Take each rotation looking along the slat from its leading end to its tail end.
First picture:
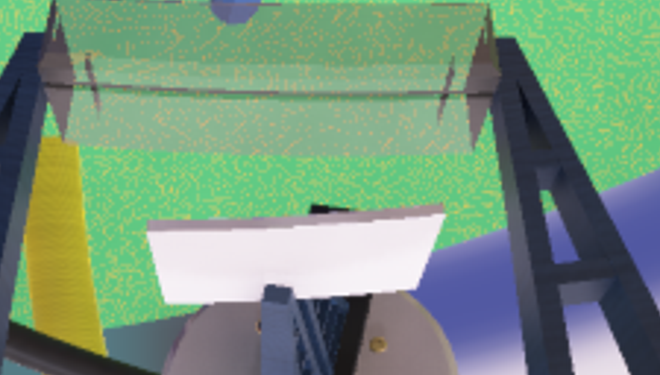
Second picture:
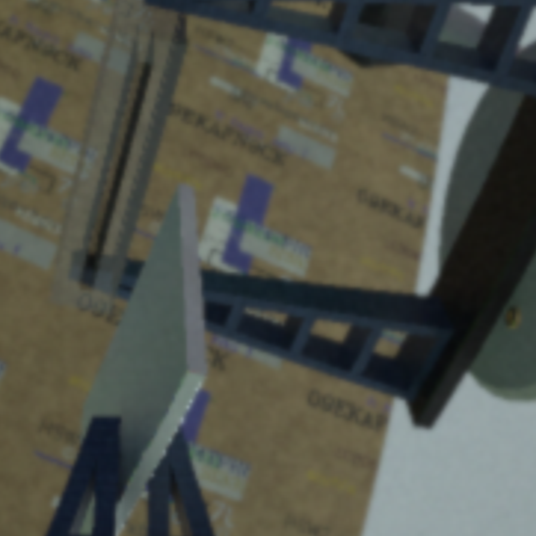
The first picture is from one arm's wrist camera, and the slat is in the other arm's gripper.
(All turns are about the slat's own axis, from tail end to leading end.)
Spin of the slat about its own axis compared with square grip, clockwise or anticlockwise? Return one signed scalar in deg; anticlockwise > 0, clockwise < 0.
17
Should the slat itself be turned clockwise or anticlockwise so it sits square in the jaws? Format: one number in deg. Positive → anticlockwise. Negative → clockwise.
-17
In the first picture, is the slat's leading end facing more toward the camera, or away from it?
toward
